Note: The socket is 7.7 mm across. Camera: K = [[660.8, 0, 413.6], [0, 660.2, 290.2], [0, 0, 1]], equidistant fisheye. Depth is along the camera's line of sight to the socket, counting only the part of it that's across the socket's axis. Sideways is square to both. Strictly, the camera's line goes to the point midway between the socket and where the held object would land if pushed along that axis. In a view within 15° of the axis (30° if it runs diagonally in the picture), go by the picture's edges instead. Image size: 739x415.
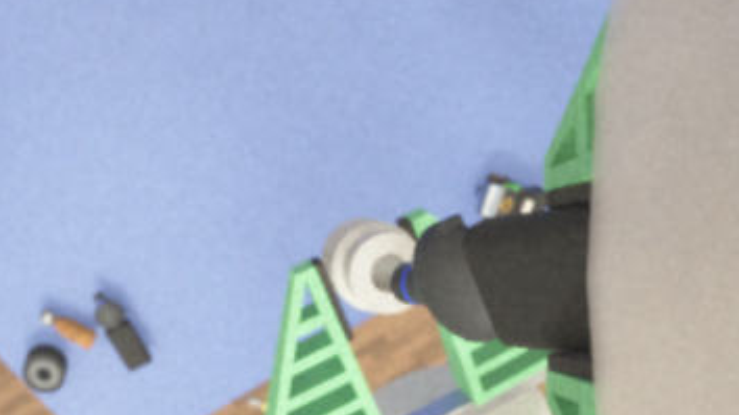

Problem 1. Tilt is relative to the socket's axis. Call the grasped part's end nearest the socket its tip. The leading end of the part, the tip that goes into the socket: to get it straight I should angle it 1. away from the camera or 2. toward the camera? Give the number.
1

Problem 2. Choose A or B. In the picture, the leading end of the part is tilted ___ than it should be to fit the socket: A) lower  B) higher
A

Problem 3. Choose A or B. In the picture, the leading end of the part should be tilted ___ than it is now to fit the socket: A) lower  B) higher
B
